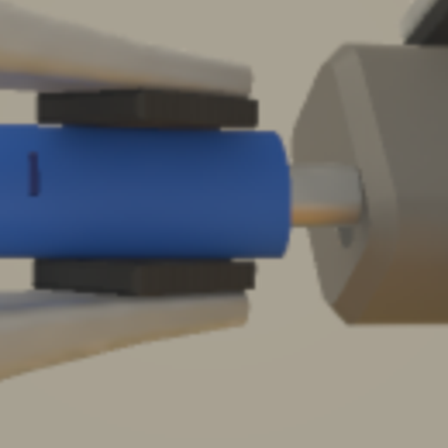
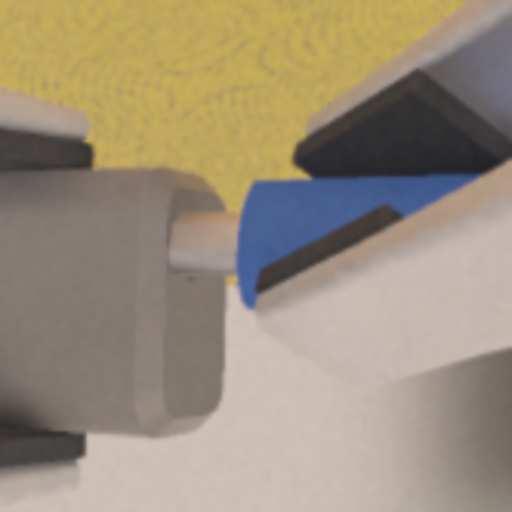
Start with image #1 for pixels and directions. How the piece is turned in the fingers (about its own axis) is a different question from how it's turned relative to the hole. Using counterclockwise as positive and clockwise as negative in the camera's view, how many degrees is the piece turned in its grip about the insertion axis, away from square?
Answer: +20°

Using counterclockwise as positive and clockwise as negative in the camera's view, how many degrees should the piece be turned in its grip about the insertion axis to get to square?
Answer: -20°

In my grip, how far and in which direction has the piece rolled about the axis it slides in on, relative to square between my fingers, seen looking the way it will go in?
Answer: 20° counterclockwise

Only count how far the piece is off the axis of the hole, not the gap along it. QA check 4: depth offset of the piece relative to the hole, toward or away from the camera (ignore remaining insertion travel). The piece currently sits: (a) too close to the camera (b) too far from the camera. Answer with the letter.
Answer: a

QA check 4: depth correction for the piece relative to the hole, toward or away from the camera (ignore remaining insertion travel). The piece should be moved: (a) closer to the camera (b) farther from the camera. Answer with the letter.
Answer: b

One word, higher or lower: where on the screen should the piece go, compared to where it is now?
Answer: lower

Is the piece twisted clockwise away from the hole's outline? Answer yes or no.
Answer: Yes

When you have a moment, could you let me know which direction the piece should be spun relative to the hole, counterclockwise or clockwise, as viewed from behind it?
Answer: Counterclockwise
